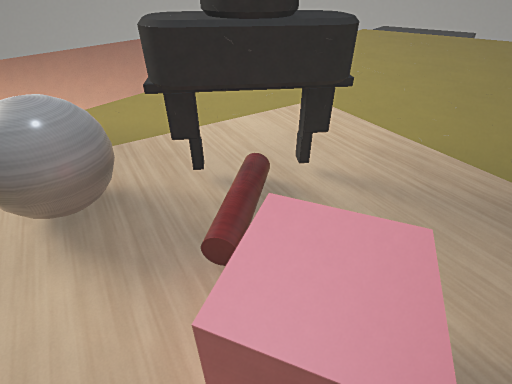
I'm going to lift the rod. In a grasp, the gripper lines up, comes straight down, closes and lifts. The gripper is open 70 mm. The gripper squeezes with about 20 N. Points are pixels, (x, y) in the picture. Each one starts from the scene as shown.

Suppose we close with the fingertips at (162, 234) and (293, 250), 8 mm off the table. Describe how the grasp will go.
It's held firmly, and lifts cleanly.

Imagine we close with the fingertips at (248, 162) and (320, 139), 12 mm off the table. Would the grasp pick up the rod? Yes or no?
No

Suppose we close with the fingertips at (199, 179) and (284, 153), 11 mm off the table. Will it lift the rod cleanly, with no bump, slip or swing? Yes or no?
No

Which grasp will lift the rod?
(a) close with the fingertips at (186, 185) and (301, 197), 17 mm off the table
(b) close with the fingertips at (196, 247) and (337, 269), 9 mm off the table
(b)

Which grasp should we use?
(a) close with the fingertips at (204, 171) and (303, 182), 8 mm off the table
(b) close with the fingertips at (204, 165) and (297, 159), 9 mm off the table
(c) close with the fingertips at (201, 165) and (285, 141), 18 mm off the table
(a)

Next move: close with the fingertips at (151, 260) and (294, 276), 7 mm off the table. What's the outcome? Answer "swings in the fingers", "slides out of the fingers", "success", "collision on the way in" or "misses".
collision on the way in
